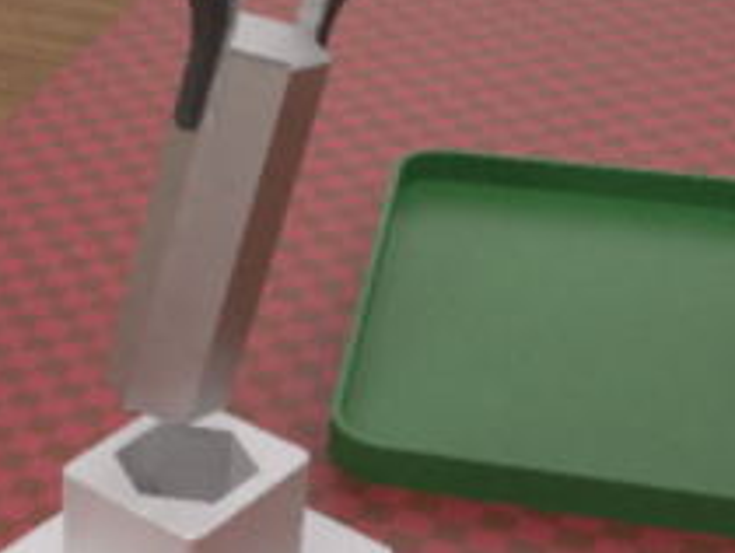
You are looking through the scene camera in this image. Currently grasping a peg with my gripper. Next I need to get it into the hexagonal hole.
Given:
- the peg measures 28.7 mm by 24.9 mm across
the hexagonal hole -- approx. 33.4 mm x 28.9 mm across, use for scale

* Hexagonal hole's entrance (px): (186, 461)
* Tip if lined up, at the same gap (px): (187, 425)
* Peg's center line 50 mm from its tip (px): (219, 198)

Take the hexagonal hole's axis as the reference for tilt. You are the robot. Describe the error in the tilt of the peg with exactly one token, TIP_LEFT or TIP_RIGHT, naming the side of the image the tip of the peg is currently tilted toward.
TIP_LEFT

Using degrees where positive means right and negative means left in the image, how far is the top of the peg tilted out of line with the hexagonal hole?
12°

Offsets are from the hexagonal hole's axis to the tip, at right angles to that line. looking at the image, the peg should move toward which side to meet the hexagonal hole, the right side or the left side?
the right side

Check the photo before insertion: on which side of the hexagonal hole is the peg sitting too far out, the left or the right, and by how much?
The left, 6 mm
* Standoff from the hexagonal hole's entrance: 10 mm
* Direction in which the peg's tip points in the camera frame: [-0.16, 0.84, 0.51]
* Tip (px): (163, 394)

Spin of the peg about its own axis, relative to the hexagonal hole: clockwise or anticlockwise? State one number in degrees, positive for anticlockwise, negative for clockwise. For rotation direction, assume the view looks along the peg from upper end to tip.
-1

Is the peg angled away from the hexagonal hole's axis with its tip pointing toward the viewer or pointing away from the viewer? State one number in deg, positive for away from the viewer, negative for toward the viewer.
-3
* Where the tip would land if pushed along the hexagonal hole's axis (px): (162, 429)
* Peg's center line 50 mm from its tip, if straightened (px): (170, 199)

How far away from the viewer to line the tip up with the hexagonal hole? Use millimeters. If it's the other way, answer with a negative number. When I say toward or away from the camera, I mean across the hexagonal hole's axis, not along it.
-12
